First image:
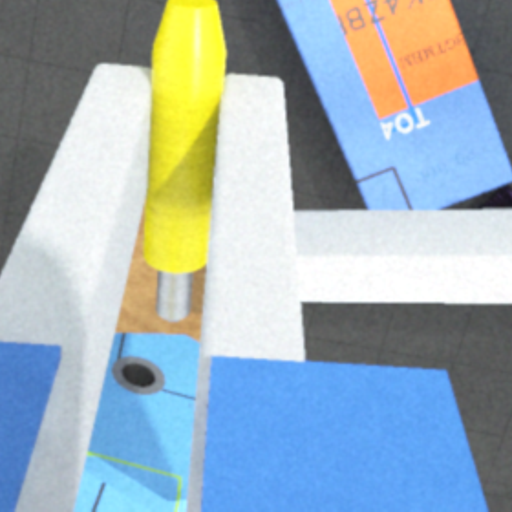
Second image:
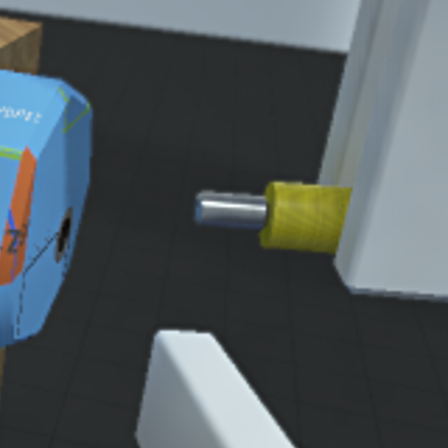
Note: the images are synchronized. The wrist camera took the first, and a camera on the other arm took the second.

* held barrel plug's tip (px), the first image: (172, 313)
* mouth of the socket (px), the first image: (138, 375)
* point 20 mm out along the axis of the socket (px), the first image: (173, 281)
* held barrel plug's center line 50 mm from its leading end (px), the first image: (191, 12)
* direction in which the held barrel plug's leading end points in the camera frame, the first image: [-0.09, 0.93, 0.36]
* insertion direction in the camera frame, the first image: [-0.34, 0.89, 0.30]
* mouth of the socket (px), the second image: (63, 234)
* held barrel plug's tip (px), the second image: (194, 208)
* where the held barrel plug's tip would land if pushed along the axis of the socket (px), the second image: (70, 182)
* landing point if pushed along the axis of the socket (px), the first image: (134, 413)
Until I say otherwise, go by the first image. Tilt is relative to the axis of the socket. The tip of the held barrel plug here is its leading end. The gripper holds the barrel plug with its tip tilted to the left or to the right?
The tip is tilted to the right.
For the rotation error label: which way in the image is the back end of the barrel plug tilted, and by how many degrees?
Left, 14.2°
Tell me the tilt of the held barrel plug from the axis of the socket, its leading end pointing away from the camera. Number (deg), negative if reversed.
4.4
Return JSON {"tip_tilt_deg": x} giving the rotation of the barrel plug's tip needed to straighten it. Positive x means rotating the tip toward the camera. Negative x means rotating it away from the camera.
{"tip_tilt_deg": 4.4}
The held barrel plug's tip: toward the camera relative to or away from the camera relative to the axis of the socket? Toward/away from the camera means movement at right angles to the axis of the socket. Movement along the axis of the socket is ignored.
toward
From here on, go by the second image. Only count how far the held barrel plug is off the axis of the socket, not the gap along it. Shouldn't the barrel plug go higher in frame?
No
